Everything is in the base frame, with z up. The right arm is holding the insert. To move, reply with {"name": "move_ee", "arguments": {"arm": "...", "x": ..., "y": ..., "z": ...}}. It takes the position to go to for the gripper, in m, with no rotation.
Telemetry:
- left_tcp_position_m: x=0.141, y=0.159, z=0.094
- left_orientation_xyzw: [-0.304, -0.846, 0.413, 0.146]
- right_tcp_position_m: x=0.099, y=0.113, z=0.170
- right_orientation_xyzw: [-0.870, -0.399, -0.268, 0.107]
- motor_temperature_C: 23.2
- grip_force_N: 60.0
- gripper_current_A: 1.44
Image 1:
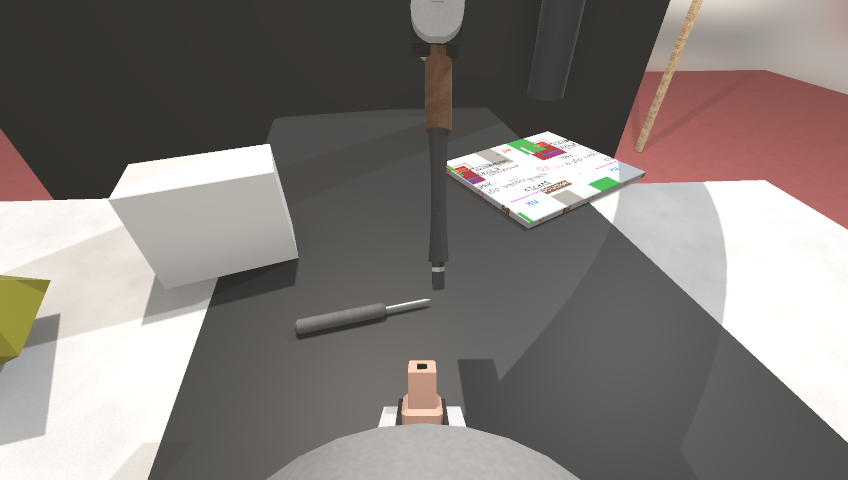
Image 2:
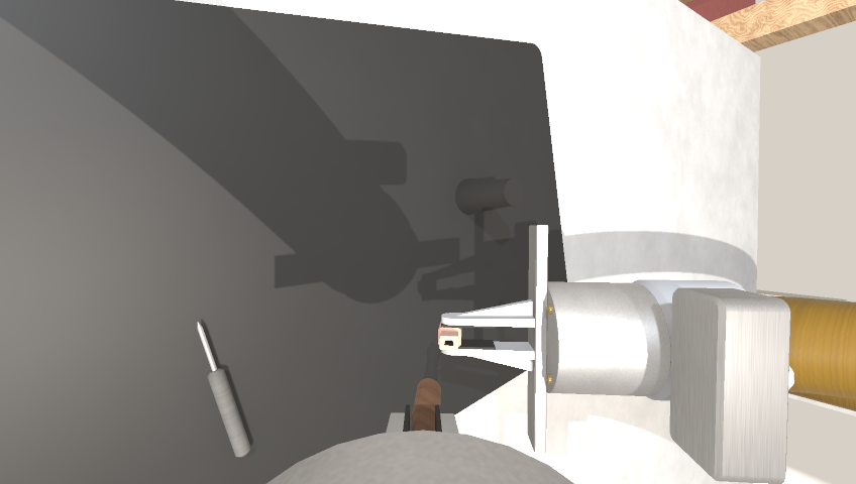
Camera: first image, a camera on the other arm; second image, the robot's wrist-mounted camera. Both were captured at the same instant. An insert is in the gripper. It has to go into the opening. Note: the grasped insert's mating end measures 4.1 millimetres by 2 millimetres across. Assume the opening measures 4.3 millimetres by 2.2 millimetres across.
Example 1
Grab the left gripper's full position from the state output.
x=0.141, y=0.159, z=0.094
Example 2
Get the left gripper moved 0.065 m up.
{"name": "move_ee", "arguments": {"arm": "left", "x": 0.141, "y": 0.159, "z": 0.159}}
